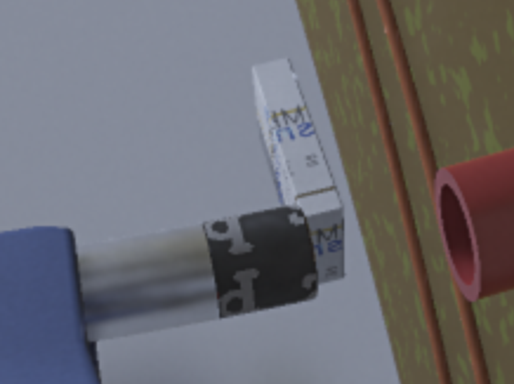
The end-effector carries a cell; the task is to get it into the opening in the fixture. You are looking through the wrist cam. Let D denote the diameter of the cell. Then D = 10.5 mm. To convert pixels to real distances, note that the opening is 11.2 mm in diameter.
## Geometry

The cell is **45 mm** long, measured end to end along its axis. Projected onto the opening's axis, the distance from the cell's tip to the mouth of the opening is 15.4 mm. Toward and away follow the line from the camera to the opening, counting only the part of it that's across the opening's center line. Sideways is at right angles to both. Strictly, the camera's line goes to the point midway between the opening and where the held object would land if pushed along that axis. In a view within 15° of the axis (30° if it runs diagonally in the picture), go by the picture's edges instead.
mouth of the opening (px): [456, 234]
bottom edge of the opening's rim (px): [468, 285]
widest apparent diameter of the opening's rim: 104 px
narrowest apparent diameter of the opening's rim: 25 px
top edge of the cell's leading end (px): [299, 205]
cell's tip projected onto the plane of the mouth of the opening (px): [446, 214]
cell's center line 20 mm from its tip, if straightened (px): [122, 292]
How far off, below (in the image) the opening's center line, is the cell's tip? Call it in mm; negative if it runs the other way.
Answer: -2.4
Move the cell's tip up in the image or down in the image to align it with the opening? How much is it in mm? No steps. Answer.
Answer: down, 2.4 mm
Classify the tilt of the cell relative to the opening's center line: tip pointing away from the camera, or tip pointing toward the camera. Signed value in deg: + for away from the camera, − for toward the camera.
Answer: 1
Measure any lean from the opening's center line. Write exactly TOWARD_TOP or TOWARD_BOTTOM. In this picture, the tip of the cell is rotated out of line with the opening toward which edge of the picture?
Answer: TOWARD_BOTTOM
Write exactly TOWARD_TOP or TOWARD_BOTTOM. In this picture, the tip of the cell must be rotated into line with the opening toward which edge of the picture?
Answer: TOWARD_TOP
